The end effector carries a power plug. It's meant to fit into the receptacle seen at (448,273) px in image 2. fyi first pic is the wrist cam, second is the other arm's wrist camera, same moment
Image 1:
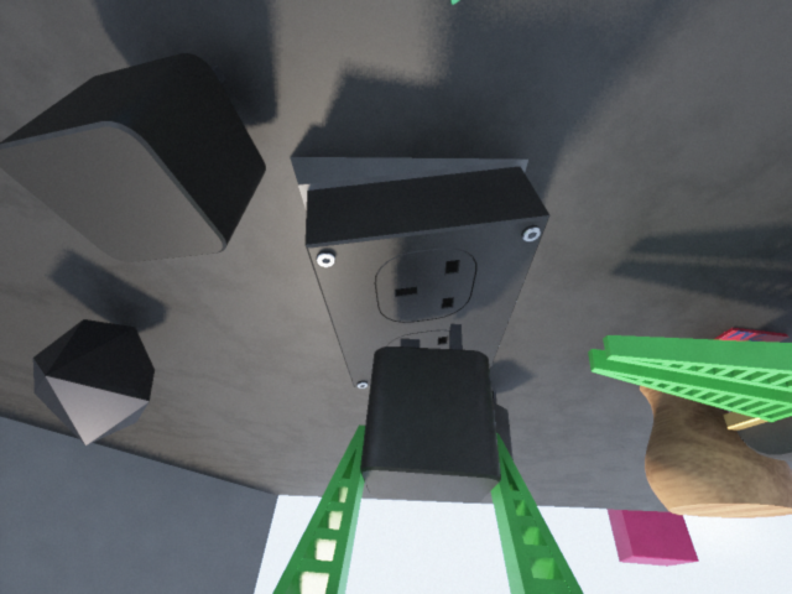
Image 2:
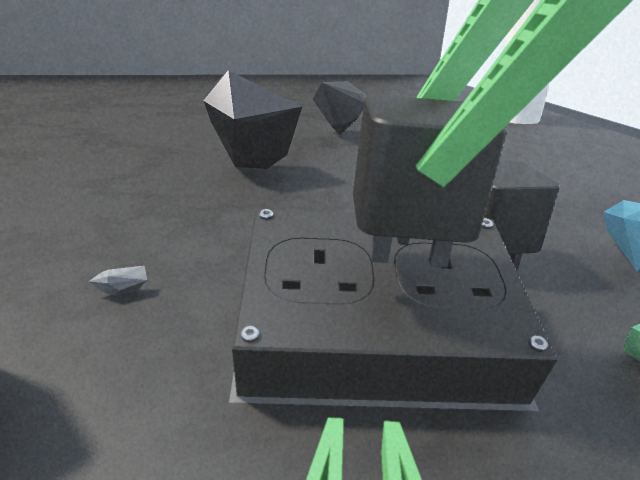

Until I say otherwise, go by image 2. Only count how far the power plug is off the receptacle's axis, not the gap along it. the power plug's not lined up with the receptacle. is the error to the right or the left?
to the left

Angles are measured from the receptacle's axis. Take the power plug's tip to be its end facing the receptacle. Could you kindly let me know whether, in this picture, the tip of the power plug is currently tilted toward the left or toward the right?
The tip is tilted toward the right.

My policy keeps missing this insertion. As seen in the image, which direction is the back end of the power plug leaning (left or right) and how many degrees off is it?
Left, 2 degrees

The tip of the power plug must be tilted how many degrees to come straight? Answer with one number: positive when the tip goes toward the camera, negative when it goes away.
-11°

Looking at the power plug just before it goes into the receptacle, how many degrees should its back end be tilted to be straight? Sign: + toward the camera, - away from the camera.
+11°
